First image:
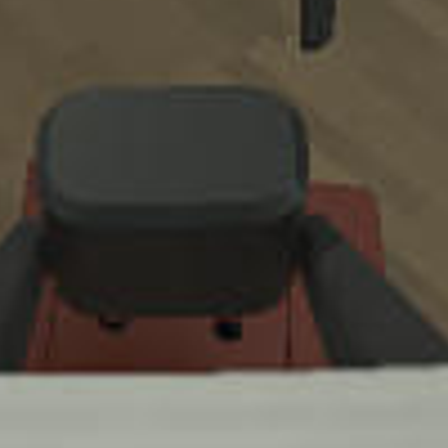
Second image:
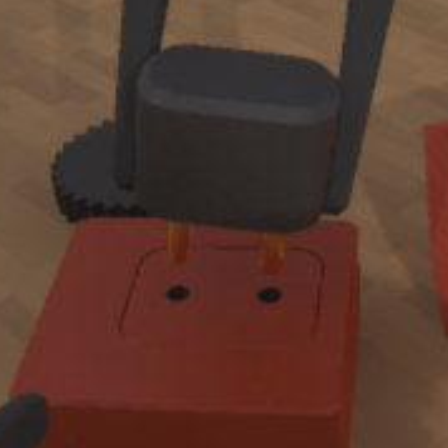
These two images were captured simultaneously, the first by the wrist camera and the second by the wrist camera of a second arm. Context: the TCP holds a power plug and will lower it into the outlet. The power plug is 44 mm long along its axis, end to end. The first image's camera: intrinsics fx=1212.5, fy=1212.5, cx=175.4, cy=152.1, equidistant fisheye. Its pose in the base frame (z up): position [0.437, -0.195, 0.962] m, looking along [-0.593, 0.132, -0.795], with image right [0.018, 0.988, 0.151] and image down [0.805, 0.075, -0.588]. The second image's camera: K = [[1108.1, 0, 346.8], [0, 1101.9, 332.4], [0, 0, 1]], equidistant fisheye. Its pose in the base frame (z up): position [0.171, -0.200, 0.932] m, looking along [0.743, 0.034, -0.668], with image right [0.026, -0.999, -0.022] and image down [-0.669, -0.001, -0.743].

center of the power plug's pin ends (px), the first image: (173,312)
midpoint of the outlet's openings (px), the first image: (171,323)
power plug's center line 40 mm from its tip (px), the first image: (171,162)
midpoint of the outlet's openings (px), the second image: (223,294)
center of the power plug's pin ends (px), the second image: (224,264)
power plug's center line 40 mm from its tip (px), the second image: (239,94)
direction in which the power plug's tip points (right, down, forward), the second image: [-0.13, 0.73, 0.67]
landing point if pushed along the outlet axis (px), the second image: (227,289)
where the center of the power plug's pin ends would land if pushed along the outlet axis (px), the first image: (167,331)
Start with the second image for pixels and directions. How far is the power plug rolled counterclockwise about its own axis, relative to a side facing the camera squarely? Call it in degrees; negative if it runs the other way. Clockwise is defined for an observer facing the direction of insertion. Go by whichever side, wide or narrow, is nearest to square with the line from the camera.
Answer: -4
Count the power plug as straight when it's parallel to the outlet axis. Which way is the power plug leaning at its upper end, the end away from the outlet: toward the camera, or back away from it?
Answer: Toward the camera
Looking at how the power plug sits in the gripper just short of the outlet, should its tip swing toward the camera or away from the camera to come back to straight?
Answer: Its tip should swing 2° toward the camera.
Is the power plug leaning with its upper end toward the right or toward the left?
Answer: Its upper end is leaning toward the right.
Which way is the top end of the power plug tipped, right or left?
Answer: It's tipped right.
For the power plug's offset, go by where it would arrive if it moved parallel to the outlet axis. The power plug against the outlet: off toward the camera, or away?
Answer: away
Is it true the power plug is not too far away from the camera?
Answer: No
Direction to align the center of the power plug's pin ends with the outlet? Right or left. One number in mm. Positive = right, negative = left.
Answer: -0.9
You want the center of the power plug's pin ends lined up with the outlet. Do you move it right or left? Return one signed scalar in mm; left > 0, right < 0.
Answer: 0.9
